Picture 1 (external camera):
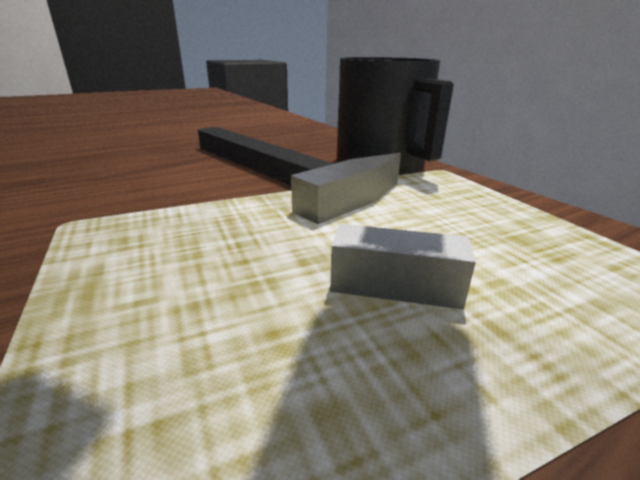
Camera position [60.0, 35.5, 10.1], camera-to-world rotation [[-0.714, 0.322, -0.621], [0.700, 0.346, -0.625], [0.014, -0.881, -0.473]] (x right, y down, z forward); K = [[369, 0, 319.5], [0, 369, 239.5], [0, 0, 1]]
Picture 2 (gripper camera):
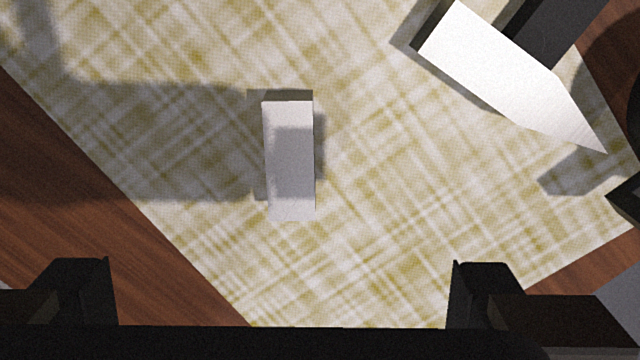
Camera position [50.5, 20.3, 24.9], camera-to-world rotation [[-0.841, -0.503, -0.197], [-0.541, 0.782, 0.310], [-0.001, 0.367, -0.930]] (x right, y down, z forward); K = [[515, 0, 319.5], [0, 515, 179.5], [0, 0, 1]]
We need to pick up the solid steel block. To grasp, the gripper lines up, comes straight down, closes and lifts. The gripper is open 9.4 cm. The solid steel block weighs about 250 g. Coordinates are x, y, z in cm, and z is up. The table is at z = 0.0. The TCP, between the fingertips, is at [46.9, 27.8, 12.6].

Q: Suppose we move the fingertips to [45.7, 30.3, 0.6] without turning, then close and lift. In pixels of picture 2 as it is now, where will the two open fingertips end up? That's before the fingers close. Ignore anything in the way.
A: [201, 203] and [383, 205]

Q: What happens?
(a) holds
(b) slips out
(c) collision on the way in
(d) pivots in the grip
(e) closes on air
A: a

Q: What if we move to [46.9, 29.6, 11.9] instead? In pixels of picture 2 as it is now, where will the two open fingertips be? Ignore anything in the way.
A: [99, 318] and [408, 321]

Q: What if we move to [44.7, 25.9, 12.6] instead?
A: [216, 278] and [554, 281]

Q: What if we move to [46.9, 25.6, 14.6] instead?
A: [123, 269] and [527, 273]

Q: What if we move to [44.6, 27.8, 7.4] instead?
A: [219, 240] and [463, 243]

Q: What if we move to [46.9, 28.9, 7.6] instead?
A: [152, 235] and [400, 238]

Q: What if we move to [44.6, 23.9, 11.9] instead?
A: [257, 214] and [594, 217]

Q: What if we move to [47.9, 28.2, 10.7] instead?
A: [104, 249] and [404, 253]
